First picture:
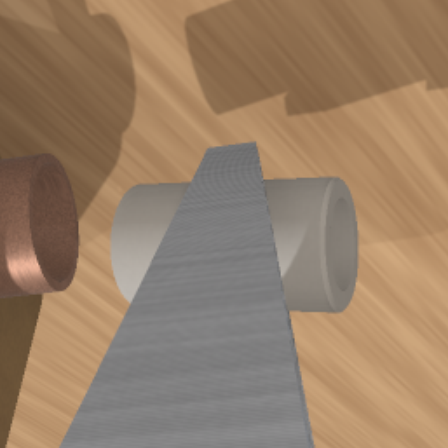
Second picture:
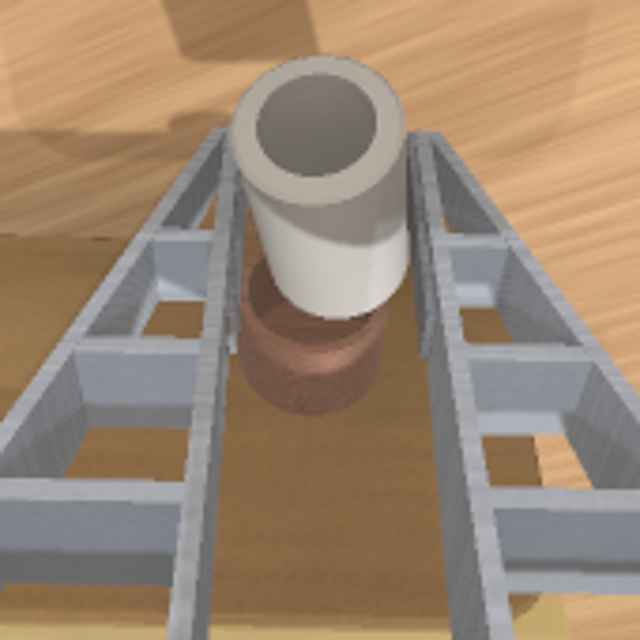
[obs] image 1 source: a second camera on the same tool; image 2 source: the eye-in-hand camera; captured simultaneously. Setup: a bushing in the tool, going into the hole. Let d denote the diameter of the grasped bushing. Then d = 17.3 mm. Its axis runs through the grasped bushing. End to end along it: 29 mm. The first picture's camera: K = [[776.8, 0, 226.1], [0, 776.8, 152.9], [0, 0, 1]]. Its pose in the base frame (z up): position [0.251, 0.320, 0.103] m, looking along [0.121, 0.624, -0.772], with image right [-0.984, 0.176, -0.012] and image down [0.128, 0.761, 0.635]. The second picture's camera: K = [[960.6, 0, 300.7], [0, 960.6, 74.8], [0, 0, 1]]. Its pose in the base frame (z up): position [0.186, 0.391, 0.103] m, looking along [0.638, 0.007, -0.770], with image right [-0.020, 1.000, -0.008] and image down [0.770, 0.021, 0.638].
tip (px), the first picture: [142, 244]
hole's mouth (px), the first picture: [55, 221]
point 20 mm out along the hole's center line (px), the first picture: [188, 205]
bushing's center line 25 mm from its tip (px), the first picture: [310, 244]
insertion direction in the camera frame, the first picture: [-0.98, 0.13, 0.12]
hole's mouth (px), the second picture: [313, 288]
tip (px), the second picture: [338, 250]
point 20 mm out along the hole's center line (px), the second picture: [317, 185]
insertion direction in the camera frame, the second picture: [-0.02, 0.77, 0.64]
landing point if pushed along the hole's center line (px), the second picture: [333, 314]
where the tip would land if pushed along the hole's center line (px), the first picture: [56, 254]
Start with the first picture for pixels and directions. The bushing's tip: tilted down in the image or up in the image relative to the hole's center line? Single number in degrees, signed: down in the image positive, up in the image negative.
-5
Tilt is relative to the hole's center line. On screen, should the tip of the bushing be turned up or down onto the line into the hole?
down
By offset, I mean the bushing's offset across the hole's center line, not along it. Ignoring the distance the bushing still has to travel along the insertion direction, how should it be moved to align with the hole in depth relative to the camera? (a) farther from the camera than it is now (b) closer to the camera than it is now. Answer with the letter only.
a
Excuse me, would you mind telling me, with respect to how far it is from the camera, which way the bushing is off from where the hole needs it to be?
Too near the camera
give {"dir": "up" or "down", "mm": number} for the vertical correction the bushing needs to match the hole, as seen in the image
{"dir": "up", "mm": 4.8}
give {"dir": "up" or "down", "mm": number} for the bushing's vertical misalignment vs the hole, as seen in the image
{"dir": "down", "mm": 4.8}
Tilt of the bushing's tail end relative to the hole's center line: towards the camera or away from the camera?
towards
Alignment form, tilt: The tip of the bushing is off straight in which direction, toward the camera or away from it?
The tip is off straight by 16° away from the camera.
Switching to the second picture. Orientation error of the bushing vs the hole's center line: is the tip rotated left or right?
right
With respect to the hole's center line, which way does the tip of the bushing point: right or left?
right
